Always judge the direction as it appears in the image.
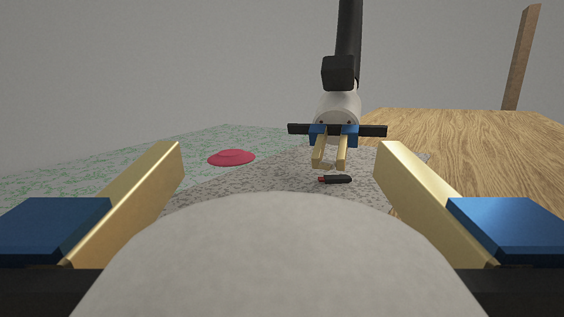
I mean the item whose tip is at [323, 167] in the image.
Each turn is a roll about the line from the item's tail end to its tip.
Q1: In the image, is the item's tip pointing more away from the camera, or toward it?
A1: Toward
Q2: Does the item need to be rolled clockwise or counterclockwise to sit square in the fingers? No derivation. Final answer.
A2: Counterclockwise
